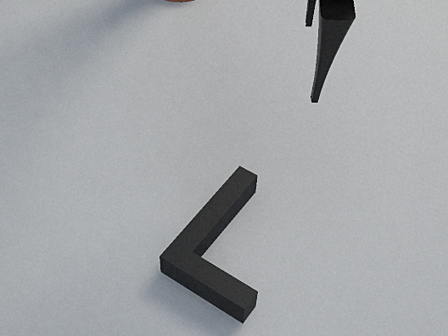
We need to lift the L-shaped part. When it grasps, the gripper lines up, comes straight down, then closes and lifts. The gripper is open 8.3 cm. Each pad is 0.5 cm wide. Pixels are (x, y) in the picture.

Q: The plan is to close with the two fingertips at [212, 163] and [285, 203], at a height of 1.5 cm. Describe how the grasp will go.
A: It's held firmly, and lifts cleanly.
